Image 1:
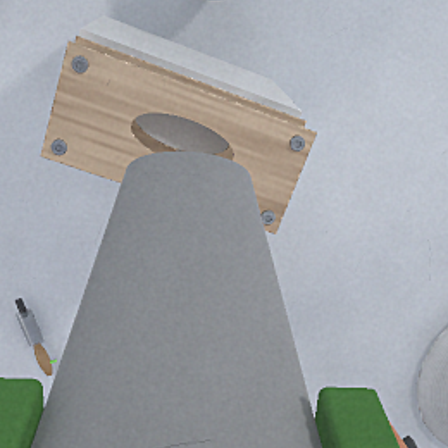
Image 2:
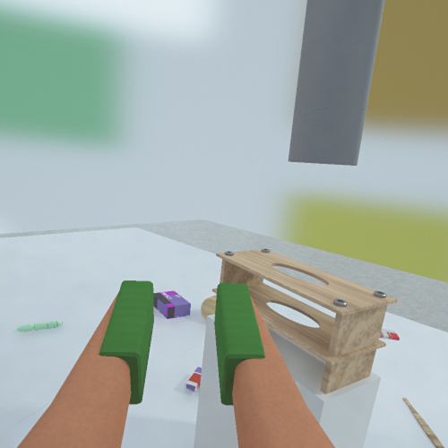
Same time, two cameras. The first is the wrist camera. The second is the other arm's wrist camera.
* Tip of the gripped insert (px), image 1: (188, 175)
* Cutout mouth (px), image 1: (183, 141)
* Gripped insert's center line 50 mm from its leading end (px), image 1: (186, 236)
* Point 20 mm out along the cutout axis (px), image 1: (184, 154)
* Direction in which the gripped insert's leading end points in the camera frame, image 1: [-0.03, -0.47, 0.88]
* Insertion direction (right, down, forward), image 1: [-0.06, -0.46, 0.88]
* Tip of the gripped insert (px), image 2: (320, 163)
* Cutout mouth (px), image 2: (298, 273)
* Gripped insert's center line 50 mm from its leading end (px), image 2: (337, 46)
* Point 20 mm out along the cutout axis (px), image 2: (304, 235)
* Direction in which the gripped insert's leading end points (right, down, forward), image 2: [-0.06, 0.96, 0.27]
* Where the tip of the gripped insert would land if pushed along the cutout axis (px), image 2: (301, 272)
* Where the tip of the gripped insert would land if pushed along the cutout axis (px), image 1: (185, 135)
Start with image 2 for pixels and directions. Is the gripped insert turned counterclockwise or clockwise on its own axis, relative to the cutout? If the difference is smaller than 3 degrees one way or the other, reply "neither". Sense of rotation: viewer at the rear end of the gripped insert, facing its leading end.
Counterclockwise
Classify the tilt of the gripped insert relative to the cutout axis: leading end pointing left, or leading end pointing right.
Right
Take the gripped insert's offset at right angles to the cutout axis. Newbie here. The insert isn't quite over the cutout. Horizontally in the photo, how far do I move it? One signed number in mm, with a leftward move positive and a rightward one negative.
+1.6 mm
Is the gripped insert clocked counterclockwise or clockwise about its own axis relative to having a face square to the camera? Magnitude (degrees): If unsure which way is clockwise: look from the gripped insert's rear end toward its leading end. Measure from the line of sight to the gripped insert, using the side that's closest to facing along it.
Clockwise, 25 degrees
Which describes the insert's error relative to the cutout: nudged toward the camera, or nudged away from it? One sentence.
It's nudged away from the camera.
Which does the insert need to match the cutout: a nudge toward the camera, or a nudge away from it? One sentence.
It needs a nudge toward the camera.
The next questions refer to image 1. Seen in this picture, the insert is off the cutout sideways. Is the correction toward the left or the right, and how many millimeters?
Toward the left, 0.9 mm
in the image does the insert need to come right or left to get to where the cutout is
left
